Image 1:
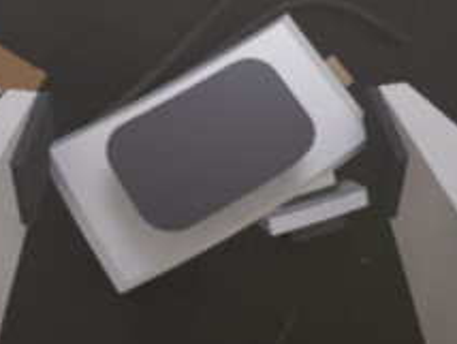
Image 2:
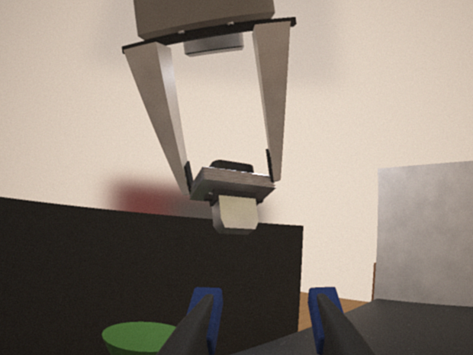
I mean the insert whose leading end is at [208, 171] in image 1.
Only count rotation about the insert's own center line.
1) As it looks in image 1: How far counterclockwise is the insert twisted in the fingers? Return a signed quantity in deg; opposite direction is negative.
31
